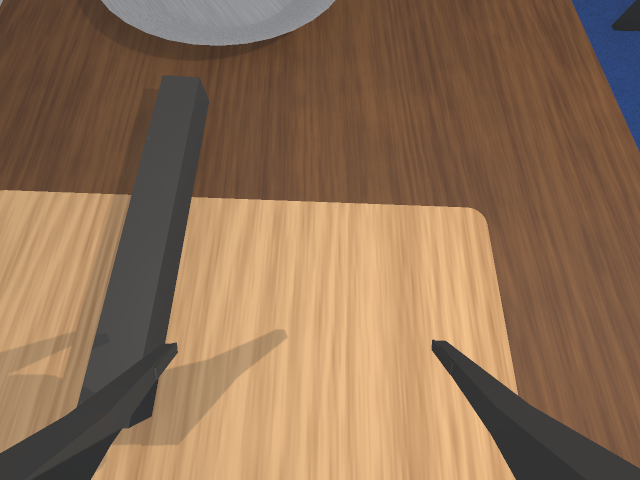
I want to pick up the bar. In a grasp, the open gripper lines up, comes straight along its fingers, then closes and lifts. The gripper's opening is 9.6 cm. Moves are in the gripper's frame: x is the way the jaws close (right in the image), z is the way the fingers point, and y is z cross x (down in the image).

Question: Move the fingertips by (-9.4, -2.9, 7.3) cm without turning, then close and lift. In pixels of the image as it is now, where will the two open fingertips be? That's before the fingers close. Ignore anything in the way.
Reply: (65, 233) and (231, 234)

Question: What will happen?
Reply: It's held firmly, and lifts cleanly.
